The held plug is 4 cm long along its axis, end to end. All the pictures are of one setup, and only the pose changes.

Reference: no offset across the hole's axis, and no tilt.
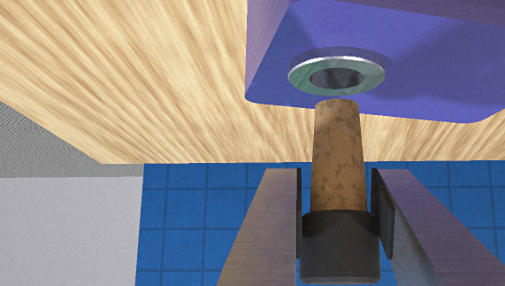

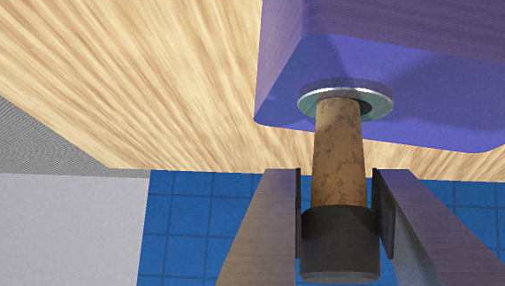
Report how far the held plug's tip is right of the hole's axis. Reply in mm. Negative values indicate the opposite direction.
-1.7
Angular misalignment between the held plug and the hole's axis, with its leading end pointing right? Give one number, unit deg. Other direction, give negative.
-2
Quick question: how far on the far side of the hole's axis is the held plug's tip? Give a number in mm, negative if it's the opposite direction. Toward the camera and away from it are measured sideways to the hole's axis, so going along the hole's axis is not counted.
-2.0
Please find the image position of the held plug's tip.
(337, 106)
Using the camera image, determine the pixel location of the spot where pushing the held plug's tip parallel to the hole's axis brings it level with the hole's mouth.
(338, 104)
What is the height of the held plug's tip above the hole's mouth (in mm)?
0.4 mm

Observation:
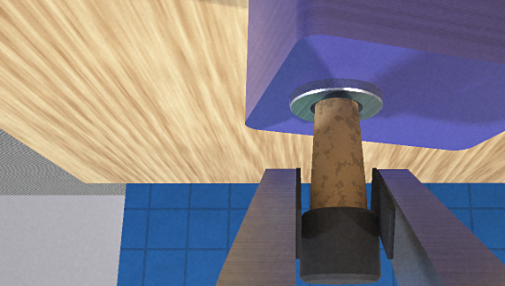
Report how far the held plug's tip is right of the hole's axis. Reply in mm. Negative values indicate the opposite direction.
0.1
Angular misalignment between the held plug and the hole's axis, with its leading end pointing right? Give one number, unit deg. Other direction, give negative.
0
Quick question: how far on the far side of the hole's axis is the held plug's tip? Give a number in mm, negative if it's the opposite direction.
-6.5
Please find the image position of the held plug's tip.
(336, 106)
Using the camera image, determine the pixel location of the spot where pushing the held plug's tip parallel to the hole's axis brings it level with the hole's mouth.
(336, 98)
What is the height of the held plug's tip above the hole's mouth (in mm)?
2.1 mm
